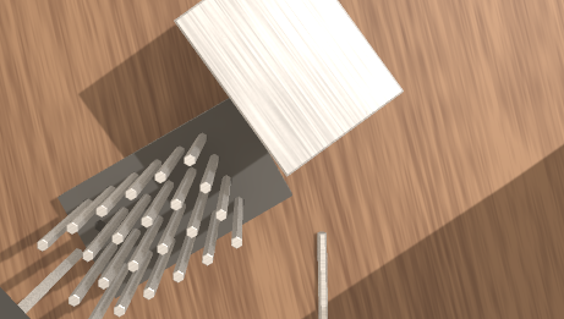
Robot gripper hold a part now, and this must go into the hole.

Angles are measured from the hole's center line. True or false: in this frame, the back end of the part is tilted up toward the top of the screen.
False

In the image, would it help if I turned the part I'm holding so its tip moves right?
No
